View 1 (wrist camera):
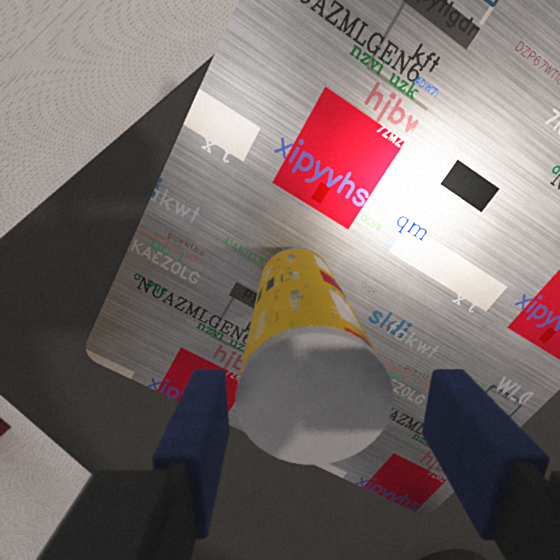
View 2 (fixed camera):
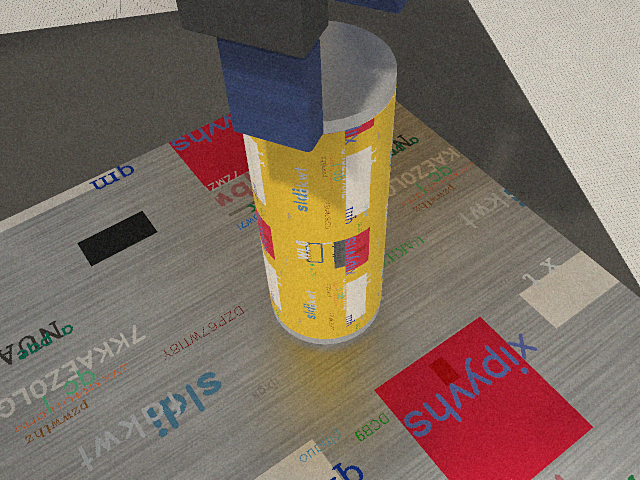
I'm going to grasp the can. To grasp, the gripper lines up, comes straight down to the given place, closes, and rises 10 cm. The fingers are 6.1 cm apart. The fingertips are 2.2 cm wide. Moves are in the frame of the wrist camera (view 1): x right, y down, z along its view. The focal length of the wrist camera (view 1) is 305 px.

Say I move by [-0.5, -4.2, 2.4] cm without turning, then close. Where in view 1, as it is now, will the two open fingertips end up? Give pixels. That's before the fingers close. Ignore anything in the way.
[226, 269] and [383, 269]

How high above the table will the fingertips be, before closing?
10.5 cm

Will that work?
No.
